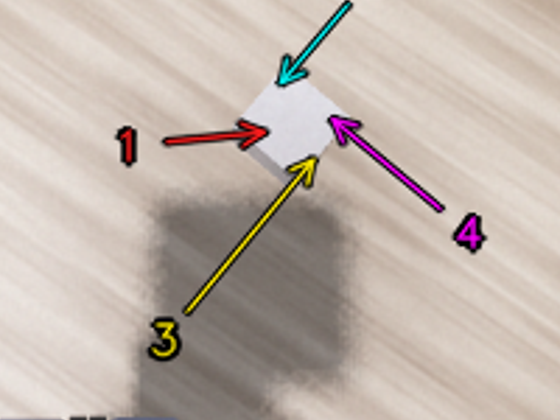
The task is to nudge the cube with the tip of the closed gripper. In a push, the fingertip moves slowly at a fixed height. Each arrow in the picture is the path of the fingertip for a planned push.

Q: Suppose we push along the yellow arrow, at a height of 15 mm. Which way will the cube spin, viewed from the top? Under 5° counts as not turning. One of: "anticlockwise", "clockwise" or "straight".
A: anticlockwise
